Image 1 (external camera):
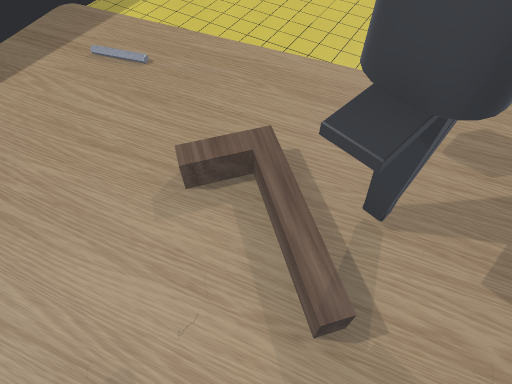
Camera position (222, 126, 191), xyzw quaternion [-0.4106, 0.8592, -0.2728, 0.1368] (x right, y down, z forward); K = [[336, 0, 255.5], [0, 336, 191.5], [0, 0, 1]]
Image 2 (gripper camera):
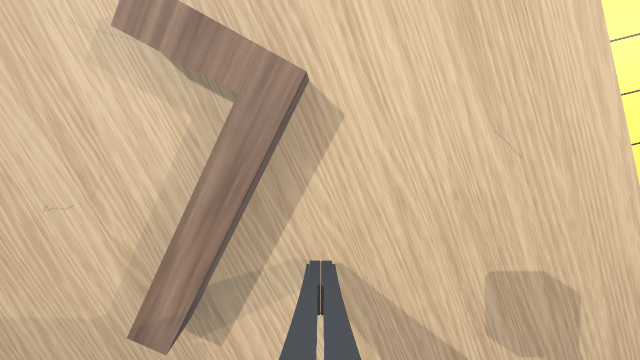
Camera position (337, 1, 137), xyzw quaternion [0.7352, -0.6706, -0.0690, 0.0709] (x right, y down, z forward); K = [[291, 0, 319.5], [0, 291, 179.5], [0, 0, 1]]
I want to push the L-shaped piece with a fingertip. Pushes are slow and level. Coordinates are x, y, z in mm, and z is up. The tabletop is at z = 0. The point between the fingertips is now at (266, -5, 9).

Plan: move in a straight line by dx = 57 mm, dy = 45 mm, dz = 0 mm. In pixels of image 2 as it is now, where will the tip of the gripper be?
(230, 146)

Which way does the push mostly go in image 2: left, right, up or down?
up

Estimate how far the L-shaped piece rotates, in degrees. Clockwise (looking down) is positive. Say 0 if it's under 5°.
-12
